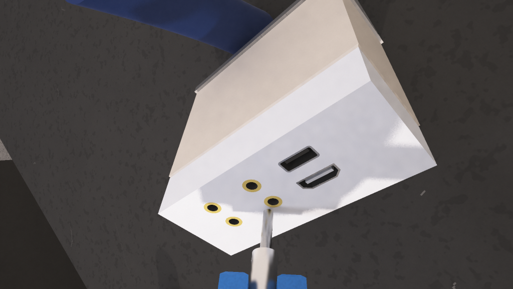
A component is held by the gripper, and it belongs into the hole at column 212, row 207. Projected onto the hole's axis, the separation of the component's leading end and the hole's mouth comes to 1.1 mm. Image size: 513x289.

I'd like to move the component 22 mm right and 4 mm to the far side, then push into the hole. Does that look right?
No. That move goes the wrong way. Move the component 22 mm left and 4 mm to the far side. Then slide it straight in.
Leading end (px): [268, 210]
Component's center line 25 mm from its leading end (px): [263, 273]
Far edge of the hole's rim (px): [212, 211]
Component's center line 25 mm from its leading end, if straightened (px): [266, 273]
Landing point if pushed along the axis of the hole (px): [268, 208]
